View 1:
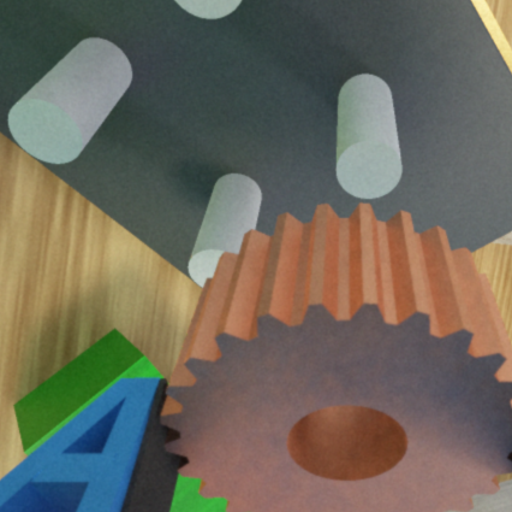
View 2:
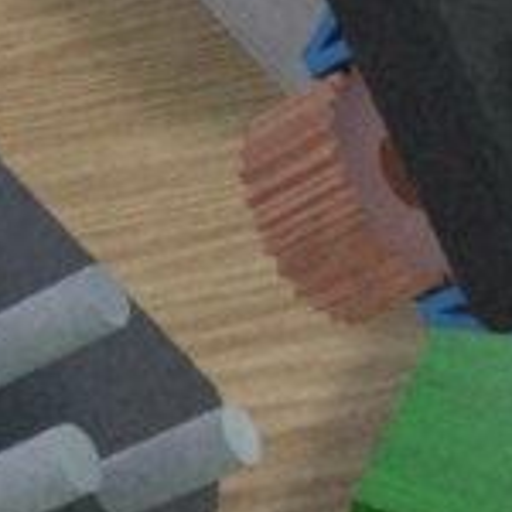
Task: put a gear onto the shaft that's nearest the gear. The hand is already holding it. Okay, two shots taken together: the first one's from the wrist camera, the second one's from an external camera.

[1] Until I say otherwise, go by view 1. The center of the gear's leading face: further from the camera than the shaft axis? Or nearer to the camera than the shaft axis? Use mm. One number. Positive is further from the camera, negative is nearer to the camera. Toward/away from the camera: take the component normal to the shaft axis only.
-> 0
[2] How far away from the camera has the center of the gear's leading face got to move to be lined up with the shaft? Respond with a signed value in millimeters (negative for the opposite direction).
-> 0
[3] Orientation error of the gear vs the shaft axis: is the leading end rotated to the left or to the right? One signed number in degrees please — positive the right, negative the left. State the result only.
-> 0
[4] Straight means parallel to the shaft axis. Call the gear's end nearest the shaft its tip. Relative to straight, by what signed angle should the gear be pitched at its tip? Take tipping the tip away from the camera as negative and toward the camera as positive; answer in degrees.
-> +6°
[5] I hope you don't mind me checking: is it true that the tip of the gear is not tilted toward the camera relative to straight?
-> Yes
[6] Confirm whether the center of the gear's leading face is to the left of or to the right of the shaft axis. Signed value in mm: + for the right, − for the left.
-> -4
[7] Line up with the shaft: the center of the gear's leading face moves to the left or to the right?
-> right
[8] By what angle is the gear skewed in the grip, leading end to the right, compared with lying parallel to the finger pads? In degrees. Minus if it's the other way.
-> 0
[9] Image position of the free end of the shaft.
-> [369, 170]
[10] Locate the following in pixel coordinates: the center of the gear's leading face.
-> [347, 334]
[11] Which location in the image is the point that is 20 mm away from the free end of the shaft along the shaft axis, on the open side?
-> [372, 234]
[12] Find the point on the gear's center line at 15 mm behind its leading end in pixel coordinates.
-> [347, 423]
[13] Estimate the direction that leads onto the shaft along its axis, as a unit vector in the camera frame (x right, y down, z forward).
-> [0.00, -0.68, 0.73]
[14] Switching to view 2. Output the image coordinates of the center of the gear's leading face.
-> [313, 218]
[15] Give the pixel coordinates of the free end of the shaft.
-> [108, 295]
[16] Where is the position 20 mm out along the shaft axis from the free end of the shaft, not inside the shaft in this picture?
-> [198, 249]
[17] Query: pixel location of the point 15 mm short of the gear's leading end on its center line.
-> [387, 180]
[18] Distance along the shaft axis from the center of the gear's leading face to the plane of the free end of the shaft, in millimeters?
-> 41 mm
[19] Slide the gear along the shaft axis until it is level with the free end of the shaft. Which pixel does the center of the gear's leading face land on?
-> [119, 315]
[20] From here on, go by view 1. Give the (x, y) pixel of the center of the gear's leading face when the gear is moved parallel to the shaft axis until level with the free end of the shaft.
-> [347, 173]
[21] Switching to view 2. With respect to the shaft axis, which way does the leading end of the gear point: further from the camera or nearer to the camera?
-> further
